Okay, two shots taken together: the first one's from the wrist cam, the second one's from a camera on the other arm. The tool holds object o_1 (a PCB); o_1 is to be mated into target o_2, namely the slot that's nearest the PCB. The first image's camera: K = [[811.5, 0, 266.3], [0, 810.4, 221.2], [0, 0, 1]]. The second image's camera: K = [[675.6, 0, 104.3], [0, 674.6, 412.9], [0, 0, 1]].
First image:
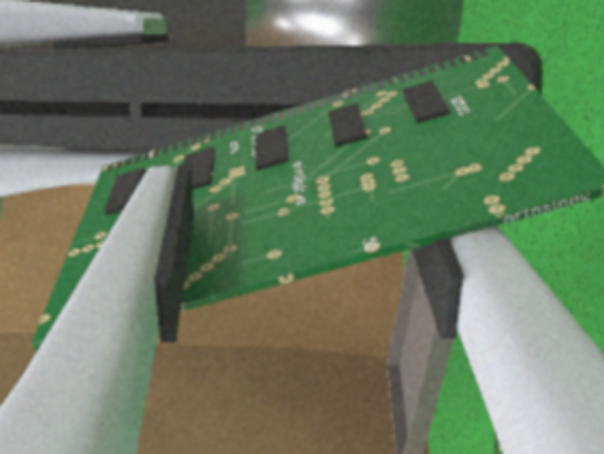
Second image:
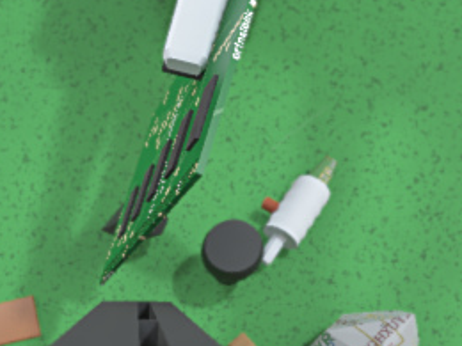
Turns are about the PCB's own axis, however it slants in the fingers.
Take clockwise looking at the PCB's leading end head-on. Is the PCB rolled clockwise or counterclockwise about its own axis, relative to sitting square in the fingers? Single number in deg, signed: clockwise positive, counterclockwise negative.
17
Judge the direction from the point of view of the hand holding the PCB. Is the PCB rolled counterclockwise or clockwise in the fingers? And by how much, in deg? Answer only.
17° counterclockwise
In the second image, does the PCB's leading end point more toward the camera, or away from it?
toward
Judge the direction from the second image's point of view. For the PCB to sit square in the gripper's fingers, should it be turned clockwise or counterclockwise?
counterclockwise
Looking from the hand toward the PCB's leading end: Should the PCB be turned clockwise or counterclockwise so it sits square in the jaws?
clockwise
